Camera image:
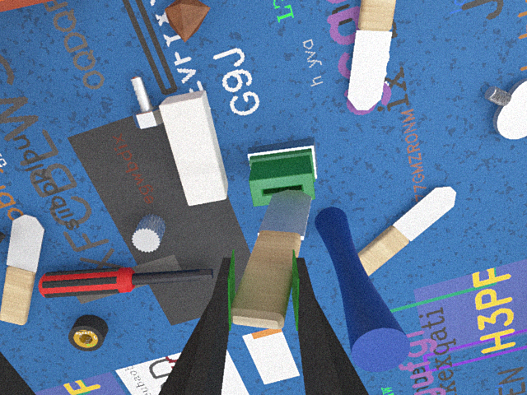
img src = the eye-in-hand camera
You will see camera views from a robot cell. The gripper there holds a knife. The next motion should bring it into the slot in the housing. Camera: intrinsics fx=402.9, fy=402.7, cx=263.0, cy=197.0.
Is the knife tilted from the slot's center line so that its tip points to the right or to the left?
Right
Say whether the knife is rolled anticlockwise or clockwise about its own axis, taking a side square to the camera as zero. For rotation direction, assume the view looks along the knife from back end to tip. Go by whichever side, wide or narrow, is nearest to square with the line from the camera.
Anticlockwise
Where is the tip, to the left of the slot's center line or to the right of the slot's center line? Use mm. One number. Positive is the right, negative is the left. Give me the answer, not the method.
7
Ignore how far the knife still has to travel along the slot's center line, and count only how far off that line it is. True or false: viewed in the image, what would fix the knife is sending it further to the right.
False
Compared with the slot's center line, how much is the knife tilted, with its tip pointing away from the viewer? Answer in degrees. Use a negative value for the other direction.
-2
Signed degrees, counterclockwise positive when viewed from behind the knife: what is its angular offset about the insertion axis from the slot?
-7
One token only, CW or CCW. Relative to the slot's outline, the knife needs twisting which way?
CCW
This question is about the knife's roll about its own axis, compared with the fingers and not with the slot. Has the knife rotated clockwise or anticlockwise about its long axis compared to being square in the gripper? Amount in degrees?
Anticlockwise, 2 degrees
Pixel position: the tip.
[293, 190]
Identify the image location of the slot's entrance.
[282, 190]
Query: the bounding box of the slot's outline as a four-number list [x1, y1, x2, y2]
[262, 185, 302, 195]
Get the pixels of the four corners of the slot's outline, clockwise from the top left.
[262, 190], [301, 185], [302, 190], [263, 195]
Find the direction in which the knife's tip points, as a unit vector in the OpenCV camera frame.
[0.20, -0.46, 0.87]
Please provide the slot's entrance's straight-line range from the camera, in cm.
24.7 cm
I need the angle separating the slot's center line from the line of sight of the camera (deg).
25 degrees
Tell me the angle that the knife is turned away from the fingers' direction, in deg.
16 degrees
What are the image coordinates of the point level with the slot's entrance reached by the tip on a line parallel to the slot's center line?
[293, 188]
